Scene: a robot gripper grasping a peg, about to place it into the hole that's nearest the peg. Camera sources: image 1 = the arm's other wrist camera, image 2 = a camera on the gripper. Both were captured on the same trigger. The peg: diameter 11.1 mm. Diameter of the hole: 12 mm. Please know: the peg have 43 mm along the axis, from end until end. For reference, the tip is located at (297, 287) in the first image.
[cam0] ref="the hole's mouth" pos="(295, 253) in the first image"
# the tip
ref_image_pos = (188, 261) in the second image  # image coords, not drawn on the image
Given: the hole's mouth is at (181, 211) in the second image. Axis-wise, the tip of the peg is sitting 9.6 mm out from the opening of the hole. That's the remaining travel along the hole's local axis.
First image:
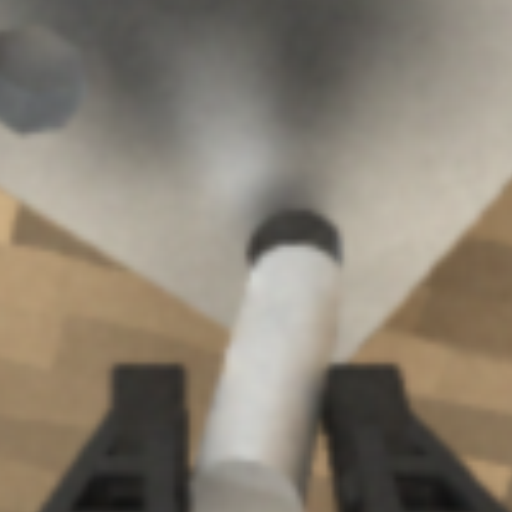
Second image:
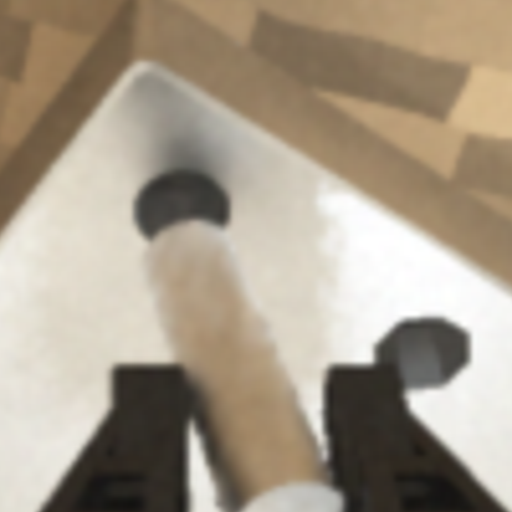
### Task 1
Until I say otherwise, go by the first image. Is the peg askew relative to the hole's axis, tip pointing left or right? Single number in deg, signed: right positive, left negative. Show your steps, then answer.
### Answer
Tip at (297, 287)
30 mm back along its center line: (262, 429)
If it were straight, that would be at (323, 431)
The difference has a component of 59.3 px left
At about 10.08 px/mm, that's 59.3 / 10.08 = 5.9 mm
Its tail end leans asin(5.9 / 30) = 11° that way, so its tip points right
=> +11
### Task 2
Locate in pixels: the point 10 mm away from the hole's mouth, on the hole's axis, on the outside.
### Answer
(302, 292)
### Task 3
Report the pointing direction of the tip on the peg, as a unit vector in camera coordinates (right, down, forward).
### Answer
[0.20, -0.51, 0.83]
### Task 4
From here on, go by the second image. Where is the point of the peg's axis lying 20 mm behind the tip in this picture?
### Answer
(229, 369)
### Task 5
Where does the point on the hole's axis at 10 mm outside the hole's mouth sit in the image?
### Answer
(183, 260)
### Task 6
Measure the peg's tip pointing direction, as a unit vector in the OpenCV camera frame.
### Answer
[-0.20, -0.62, 0.76]
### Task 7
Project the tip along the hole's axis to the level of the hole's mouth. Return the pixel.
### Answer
(186, 215)
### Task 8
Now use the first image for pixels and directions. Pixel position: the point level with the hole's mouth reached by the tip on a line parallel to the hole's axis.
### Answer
(290, 250)
